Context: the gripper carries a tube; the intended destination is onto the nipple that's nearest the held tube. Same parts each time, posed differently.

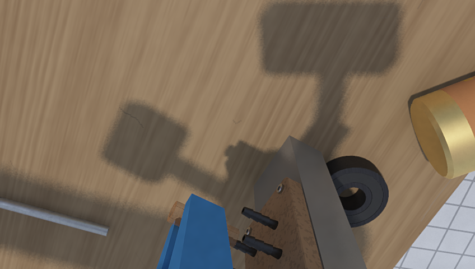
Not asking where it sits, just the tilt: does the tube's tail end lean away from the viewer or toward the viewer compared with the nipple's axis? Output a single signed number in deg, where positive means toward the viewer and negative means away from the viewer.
0

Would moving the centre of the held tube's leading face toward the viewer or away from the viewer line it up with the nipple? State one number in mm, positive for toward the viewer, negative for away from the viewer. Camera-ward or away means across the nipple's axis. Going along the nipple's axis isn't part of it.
-3
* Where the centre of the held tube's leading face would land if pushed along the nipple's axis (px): (244,243)

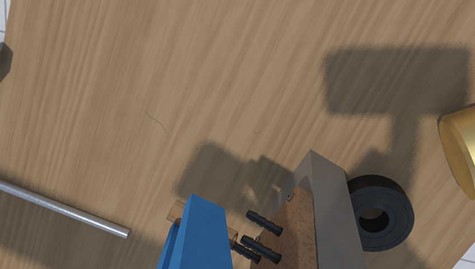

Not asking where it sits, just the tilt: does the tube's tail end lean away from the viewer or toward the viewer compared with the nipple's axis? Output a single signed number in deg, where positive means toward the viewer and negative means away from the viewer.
1

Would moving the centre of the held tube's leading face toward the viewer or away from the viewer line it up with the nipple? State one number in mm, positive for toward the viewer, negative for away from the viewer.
-2
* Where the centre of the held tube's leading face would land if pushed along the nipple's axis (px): (240,245)

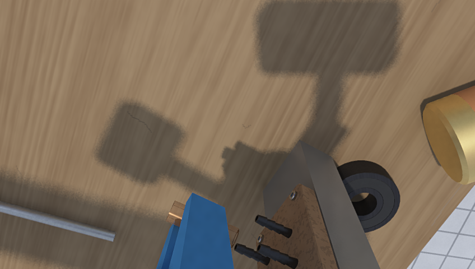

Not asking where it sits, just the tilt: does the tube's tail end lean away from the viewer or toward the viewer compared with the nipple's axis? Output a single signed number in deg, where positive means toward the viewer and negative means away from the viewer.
-10

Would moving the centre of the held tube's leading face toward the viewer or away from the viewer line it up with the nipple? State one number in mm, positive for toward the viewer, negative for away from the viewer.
-1
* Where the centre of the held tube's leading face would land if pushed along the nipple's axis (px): (259,249)

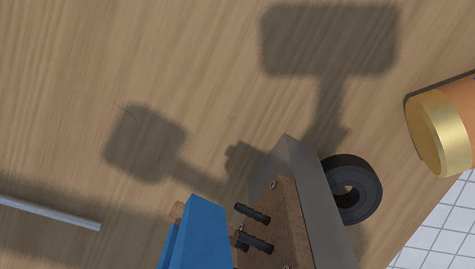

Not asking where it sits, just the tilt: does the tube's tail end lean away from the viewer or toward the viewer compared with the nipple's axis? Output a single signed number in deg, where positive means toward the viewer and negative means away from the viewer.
3

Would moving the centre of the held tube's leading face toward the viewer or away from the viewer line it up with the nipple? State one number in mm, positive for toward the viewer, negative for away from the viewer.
-2
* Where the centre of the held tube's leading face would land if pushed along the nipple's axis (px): (234,240)

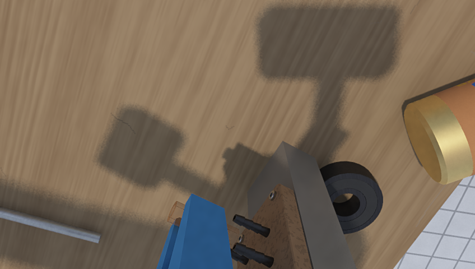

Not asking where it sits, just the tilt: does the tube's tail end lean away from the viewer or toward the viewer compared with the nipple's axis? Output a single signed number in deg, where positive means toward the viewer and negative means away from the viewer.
0

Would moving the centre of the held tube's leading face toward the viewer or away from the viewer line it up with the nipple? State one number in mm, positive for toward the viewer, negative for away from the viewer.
-2
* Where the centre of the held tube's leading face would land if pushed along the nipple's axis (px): (238,240)

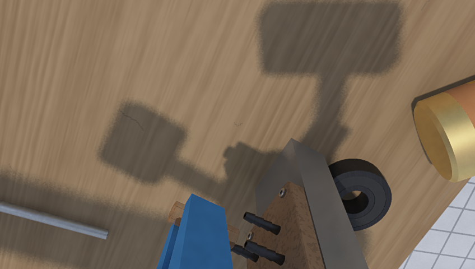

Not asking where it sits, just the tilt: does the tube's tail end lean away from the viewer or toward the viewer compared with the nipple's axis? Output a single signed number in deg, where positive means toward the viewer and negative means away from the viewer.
0

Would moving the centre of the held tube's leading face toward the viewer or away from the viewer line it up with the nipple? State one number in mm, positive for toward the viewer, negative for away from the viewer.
0
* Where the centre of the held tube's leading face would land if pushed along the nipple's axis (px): (245,244)

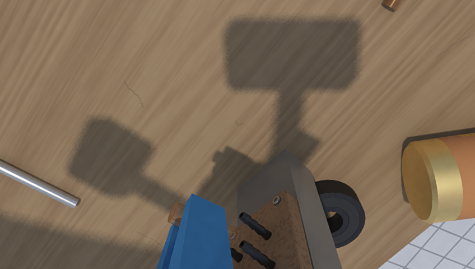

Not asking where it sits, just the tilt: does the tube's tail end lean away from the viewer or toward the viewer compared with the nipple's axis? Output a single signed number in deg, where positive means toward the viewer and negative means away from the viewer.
-4

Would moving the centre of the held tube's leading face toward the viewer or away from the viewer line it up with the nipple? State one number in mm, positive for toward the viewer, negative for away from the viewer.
0
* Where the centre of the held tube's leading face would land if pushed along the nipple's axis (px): (241,244)

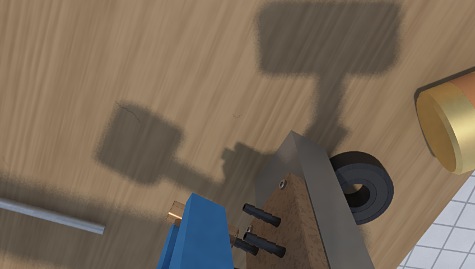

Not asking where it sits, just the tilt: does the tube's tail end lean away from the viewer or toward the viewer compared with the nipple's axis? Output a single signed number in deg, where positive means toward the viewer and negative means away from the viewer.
-11

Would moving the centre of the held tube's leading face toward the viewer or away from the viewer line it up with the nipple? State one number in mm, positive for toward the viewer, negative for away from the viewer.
2
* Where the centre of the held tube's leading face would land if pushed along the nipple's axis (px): (240,241)
